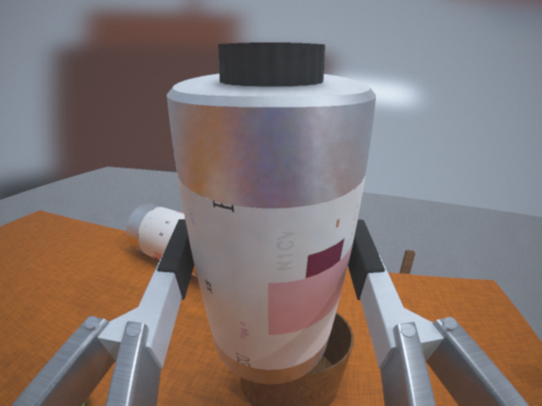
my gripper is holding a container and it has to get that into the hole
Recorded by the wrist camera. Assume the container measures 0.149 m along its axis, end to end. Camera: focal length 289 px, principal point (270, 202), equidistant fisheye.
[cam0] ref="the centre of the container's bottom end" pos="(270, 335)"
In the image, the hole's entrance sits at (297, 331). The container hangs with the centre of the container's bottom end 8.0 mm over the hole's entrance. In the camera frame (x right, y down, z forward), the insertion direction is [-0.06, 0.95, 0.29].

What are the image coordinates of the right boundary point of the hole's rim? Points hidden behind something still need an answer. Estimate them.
(351, 335)
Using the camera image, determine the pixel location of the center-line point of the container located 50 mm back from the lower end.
(271, 278)
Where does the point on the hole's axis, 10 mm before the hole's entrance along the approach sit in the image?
(299, 319)
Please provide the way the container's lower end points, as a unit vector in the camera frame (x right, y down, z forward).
[0.00, 0.85, 0.52]
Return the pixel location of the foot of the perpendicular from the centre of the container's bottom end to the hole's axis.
(299, 322)
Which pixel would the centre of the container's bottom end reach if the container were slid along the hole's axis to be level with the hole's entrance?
(270, 344)
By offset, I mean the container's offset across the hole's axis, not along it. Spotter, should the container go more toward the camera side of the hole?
No
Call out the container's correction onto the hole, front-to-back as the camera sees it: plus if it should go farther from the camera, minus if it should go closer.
+15 mm
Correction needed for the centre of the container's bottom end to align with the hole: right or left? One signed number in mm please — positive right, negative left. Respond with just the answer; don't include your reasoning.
16
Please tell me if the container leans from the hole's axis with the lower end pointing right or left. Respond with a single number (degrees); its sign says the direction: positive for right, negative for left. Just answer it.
1.5
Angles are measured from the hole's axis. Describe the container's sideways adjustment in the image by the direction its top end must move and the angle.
Right, 1.5°
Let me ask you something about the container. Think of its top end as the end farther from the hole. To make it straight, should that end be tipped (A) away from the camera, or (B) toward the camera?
A
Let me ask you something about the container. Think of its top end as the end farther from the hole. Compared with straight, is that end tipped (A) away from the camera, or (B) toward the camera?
B
